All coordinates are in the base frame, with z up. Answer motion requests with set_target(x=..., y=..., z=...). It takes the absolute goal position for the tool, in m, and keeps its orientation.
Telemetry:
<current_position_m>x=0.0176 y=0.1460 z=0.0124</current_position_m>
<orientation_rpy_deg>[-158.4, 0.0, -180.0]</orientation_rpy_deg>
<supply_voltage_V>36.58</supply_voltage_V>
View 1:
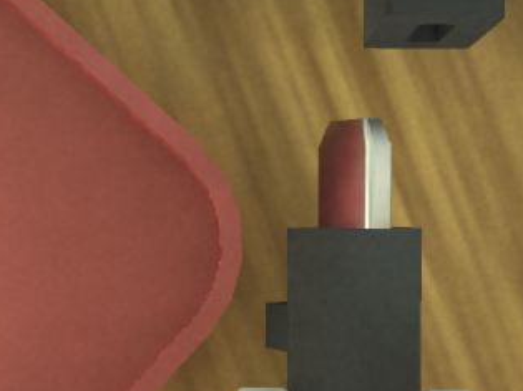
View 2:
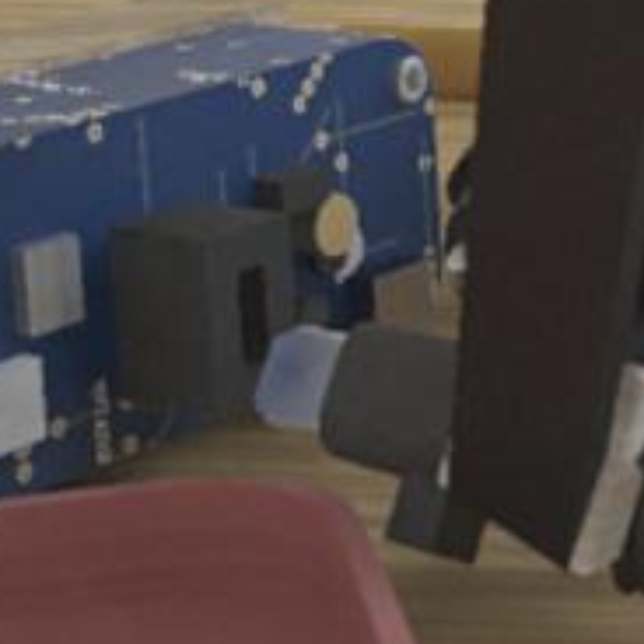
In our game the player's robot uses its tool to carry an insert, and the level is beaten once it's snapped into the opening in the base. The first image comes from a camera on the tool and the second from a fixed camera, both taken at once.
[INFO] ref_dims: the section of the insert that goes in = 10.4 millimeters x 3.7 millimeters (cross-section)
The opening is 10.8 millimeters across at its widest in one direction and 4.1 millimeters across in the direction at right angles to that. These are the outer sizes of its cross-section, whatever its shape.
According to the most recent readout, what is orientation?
[-158.4, 0.0, -180.0]
